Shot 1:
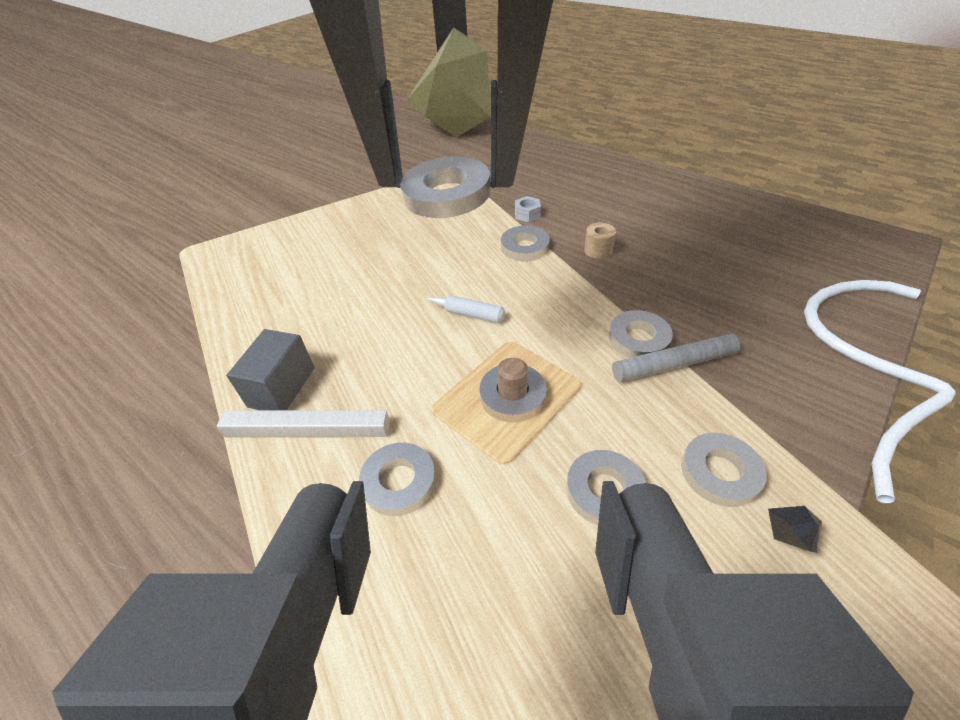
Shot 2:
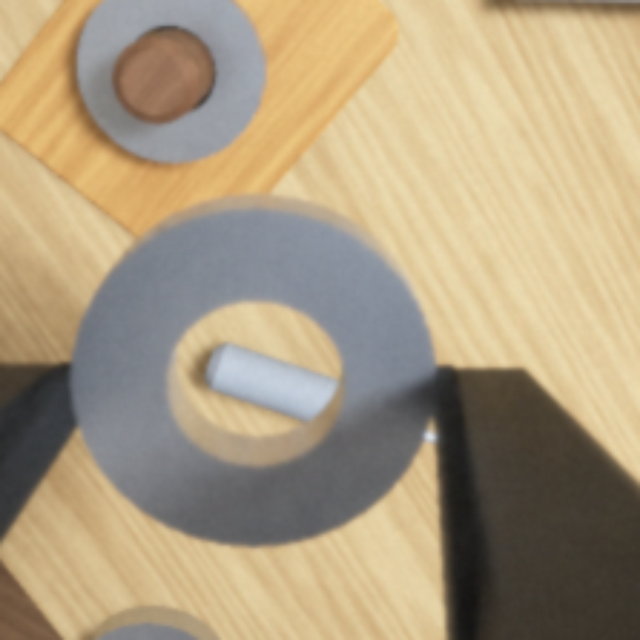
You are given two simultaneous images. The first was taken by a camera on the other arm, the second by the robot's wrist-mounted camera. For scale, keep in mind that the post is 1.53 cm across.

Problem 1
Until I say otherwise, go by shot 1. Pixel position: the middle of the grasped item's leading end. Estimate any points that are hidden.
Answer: x=447, y=194
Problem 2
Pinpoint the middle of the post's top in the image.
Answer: x=512, y=365
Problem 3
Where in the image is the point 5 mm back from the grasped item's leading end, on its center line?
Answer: x=445, y=182
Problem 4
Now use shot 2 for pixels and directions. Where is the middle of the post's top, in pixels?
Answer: x=153, y=82
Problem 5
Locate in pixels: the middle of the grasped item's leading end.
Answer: x=259, y=360
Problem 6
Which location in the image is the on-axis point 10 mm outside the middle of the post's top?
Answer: x=142, y=90
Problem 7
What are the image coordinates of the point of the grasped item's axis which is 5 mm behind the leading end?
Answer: x=257, y=378
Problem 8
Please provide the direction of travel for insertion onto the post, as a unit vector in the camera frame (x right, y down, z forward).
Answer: [-0.03, -0.29, 0.96]
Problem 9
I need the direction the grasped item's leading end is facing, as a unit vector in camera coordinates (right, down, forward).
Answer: [-0.08, -0.27, 0.96]
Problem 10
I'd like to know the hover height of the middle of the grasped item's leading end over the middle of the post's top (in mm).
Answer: 84.2
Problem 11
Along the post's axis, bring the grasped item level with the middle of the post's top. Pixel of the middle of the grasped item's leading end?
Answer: x=303, y=183
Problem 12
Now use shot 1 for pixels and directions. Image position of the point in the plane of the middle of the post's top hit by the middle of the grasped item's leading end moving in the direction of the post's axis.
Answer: x=462, y=341
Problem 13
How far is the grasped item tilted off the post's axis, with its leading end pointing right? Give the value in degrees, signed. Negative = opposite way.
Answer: 3
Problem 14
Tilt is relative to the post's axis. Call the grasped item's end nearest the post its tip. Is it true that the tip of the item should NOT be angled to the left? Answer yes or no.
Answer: no
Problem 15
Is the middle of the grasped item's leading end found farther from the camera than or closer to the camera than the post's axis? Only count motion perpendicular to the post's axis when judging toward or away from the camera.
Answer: farther
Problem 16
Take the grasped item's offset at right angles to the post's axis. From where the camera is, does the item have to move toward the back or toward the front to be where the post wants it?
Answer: front
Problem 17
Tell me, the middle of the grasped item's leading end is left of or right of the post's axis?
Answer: left
